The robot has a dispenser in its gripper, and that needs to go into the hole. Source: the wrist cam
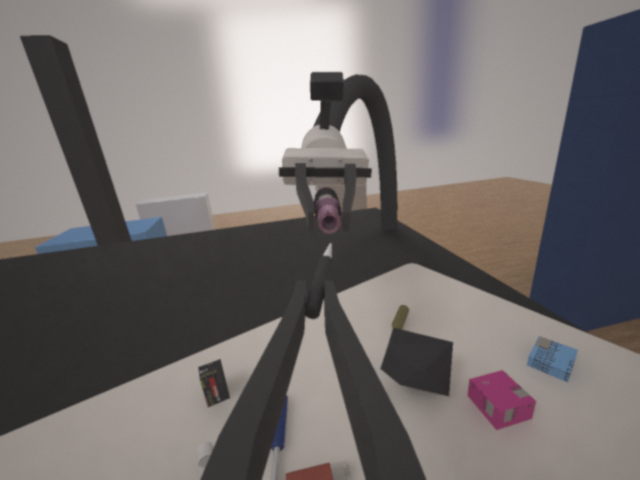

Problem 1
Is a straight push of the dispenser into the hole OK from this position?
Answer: No. Swing the dispenser's tail end 10.4° to the right and 4.5° nearer to the camera, pivoting on its tip. Move the dispenser 7.5 mm nearer to the camera. Then slide it straight in.
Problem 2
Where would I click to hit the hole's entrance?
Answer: [329, 222]
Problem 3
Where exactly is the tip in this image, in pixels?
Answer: [330, 244]
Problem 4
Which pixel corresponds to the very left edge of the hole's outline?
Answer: [321, 224]
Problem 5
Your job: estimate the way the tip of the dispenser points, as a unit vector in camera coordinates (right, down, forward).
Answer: [0.16, -0.44, 0.89]
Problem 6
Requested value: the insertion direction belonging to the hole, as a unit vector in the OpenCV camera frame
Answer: [-0.01, -0.34, 0.94]
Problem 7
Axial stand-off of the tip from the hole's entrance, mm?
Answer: Unclear from this far: roughly 22 to 47 mm. A closer look would settle it.
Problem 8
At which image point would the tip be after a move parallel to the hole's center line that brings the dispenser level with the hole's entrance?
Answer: [329, 232]
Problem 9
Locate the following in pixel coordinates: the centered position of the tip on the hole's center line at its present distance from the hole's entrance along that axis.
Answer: [331, 234]
